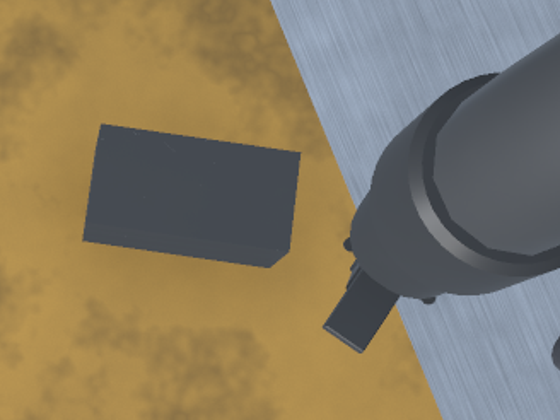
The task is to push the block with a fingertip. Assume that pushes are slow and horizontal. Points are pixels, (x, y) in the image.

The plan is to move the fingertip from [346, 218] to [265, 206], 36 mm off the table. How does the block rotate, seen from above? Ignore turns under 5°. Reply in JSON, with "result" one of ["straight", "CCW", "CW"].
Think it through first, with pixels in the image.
In the image, it goes mostly left.
The center of mass is at [187, 198].
The push's line passes through the center of mass.
Pushing left, through the center of mass, slides it with almost no turn.
Answer: {"result": "straight"}
